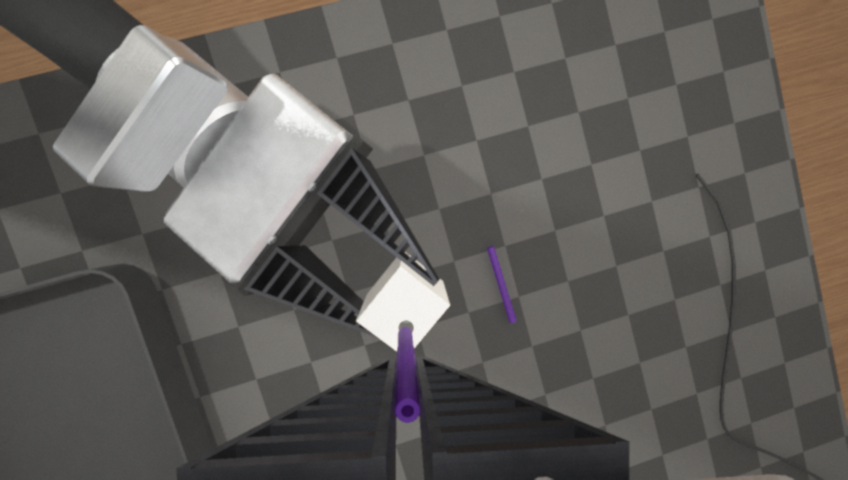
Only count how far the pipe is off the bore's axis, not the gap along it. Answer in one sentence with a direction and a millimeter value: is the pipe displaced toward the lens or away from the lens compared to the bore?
It is displaced 2.7 mm toward the lens.
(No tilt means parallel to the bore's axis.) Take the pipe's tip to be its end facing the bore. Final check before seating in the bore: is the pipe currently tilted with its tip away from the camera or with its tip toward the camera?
It is tilted with its tip 6° away from the camera.
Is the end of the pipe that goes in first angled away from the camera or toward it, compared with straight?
away
